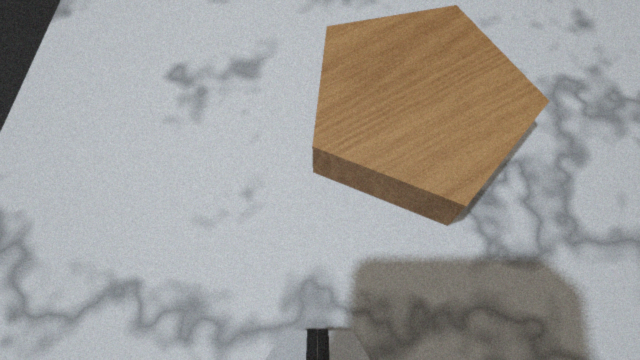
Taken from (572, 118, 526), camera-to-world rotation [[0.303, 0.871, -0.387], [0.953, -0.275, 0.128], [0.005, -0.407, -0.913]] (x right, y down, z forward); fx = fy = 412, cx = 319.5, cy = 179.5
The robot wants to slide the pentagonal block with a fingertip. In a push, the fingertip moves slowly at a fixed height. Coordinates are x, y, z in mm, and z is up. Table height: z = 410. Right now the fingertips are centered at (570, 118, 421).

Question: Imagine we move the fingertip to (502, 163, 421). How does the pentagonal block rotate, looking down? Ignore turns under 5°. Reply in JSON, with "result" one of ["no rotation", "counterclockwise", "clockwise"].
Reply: {"result": "clockwise"}
